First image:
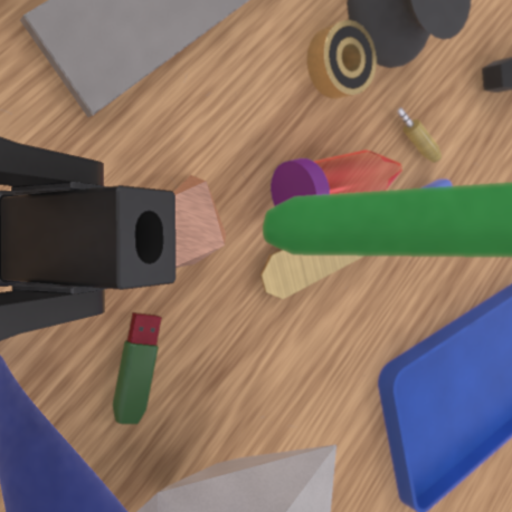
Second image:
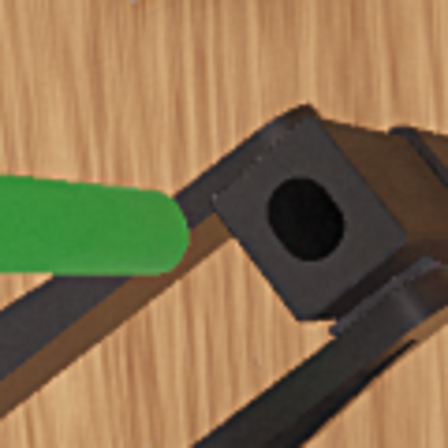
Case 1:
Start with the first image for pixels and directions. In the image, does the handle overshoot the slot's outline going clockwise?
Yes.
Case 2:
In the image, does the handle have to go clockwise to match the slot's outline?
No.
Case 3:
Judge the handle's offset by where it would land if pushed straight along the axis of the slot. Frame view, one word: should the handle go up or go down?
down
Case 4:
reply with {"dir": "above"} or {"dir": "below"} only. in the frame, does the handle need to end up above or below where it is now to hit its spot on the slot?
{"dir": "below"}
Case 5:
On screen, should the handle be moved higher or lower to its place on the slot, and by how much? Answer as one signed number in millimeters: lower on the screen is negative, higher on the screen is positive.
-1.5 mm
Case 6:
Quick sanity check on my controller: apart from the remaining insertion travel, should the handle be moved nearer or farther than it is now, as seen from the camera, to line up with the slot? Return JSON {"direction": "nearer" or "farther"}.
{"direction": "farther"}
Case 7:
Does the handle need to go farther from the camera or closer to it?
Farther from the camera, by 4.7 mm.
